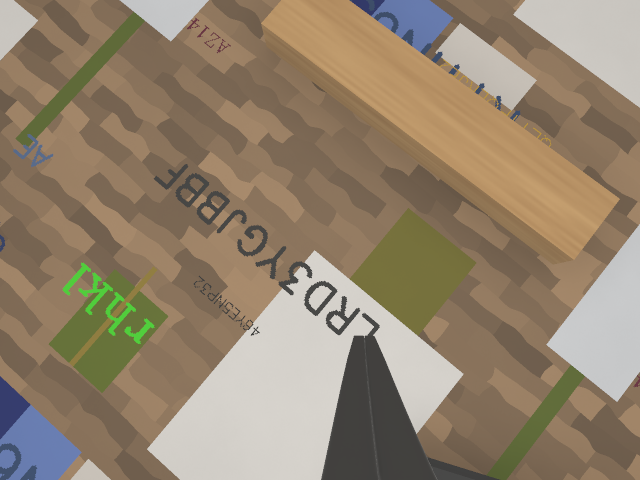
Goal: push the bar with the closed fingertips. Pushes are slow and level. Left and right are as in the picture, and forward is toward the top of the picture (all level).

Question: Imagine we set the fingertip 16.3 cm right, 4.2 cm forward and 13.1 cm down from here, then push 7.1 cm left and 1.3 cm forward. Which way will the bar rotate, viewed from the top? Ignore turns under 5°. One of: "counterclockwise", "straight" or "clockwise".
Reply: clockwise
